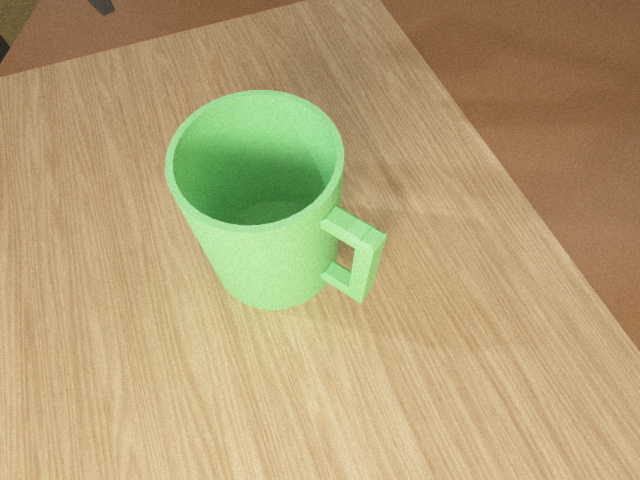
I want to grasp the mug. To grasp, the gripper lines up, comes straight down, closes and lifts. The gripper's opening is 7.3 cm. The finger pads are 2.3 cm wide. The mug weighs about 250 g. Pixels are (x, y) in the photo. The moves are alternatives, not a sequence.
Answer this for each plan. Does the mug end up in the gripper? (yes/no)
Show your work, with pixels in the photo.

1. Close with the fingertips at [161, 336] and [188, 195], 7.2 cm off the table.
Way in: a finger hits the mug at [165, 159].
Answer: no

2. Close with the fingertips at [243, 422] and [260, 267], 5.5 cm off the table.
Way in: a finger hits the mug at [217, 220].
Answer: no
